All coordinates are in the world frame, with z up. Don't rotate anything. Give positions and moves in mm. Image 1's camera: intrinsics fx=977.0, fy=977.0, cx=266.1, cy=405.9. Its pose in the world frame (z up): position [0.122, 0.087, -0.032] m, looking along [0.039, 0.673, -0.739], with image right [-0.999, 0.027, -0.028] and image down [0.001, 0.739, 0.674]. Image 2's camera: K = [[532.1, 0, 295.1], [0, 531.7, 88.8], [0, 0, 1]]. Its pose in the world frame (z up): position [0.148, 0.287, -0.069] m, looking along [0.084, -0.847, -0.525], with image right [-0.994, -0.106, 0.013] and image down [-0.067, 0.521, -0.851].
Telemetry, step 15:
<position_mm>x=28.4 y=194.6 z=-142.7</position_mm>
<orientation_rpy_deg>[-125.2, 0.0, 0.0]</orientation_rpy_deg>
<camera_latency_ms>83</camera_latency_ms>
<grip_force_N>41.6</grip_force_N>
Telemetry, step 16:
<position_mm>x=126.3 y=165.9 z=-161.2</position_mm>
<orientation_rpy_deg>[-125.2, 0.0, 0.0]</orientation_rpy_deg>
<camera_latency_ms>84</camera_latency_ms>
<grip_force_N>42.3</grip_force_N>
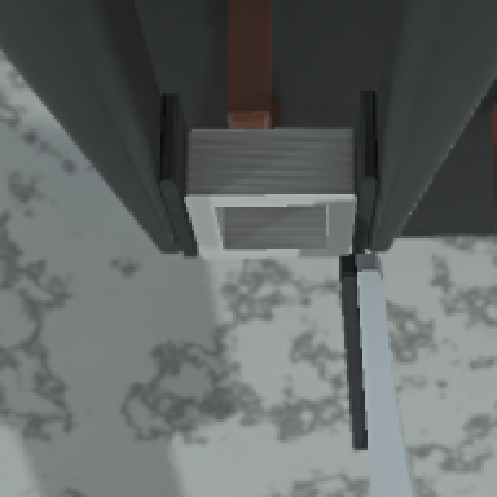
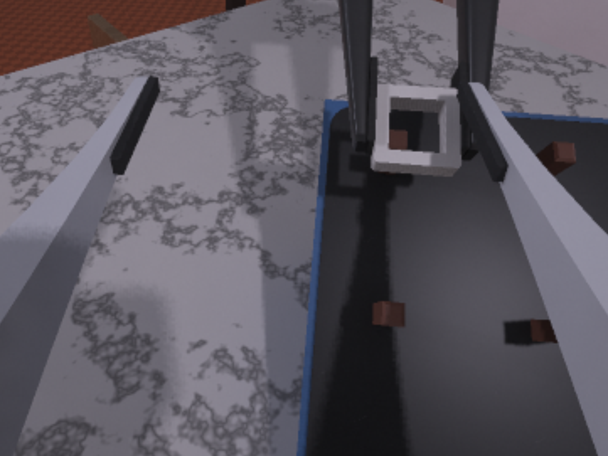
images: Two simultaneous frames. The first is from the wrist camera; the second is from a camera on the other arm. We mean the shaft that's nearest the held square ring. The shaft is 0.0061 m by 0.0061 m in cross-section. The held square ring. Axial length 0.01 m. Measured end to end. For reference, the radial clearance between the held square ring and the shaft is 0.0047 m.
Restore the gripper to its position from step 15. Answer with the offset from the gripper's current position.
x=-97.9 y=28.7 z=18.5

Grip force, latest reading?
42.3 N
